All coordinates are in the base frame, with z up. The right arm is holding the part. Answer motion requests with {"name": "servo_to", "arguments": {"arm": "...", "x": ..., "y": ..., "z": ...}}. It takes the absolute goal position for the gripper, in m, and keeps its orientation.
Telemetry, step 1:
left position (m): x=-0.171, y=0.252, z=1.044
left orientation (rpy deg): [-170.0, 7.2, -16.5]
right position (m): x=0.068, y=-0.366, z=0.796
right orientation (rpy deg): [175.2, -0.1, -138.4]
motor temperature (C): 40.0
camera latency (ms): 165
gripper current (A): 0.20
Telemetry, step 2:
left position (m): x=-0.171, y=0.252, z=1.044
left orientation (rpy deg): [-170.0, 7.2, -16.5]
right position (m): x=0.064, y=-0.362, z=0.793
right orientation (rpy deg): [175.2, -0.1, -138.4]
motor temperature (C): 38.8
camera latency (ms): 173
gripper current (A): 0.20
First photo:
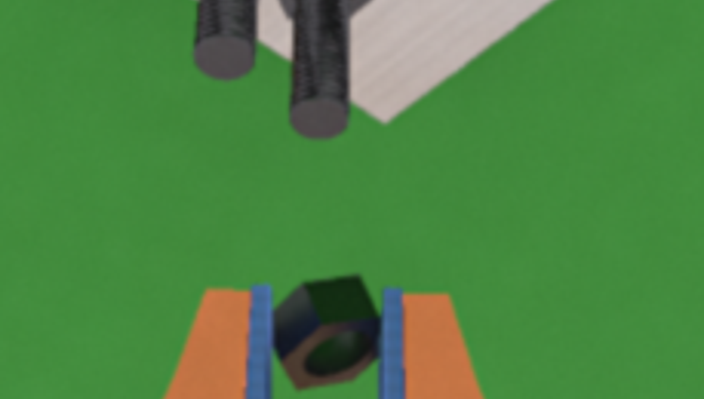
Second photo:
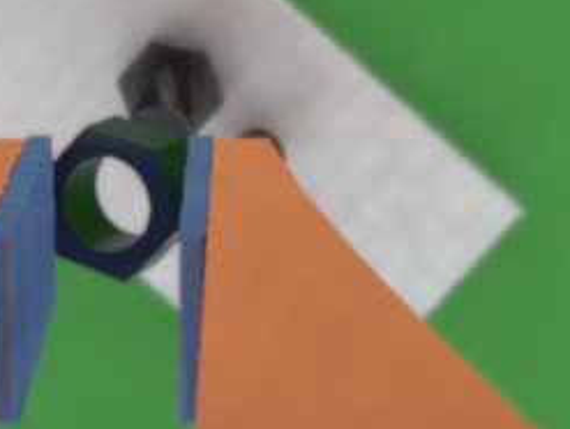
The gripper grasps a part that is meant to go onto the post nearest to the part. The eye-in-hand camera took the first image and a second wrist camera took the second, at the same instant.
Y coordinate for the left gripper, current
0.252 m

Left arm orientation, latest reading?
[-170.0, 7.2, -16.5]

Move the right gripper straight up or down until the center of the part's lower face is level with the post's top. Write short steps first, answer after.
Now at x=0.064, y=-0.362, z=0.793
Move by x=0.000, y=0.000, z=-0.021
x: 0.064 + 0.000 = 0.064
y: -0.362 + 0.000 = -0.362
z: 0.793 - 0.021 = 0.772
=> {"name": "servo_to", "arguments": {"arm": "right", "x": 0.064, "y": -0.362, "z": 0.772}}

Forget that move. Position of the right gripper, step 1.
x=0.068, y=-0.366, z=0.796
